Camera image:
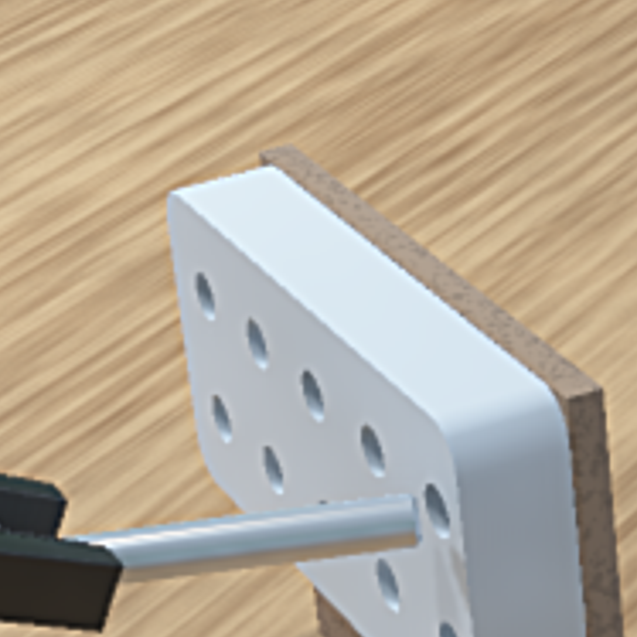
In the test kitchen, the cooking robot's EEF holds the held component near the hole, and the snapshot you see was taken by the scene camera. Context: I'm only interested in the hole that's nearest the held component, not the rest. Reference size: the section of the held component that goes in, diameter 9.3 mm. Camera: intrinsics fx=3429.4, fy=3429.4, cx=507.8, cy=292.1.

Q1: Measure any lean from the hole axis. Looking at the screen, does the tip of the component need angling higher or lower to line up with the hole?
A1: Higher
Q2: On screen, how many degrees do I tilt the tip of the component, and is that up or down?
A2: 10°, up
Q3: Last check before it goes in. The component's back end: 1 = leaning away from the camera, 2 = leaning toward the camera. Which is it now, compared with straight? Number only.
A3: 1
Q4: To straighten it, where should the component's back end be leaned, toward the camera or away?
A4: It should be leaned toward the camera.
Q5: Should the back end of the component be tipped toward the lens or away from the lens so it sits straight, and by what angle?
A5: Toward the lens, 18°
